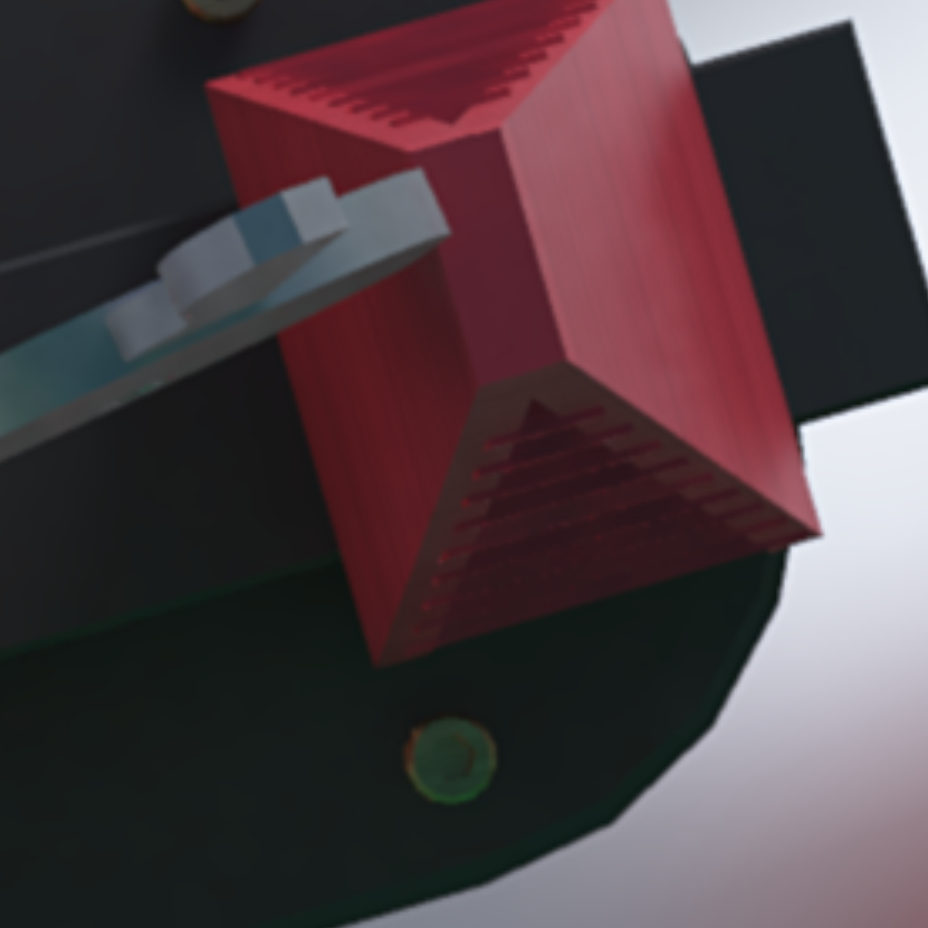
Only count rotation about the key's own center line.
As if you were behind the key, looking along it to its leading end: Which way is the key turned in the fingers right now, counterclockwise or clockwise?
Clockwise
